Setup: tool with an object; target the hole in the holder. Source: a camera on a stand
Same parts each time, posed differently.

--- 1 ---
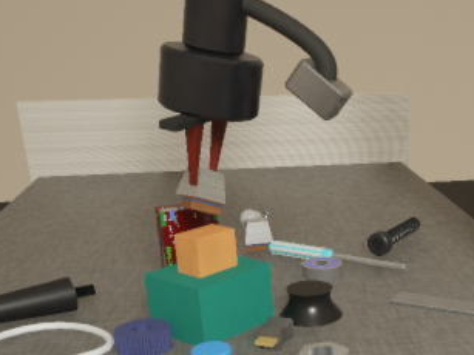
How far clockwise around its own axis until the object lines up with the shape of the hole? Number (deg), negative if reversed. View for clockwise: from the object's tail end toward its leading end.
-2
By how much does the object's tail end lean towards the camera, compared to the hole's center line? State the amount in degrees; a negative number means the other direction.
-16

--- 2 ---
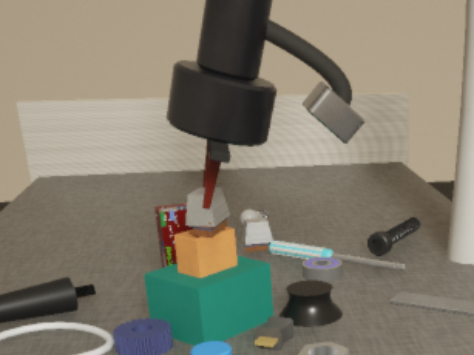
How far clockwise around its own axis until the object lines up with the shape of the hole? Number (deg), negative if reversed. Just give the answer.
24
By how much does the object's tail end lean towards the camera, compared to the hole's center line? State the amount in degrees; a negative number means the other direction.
2
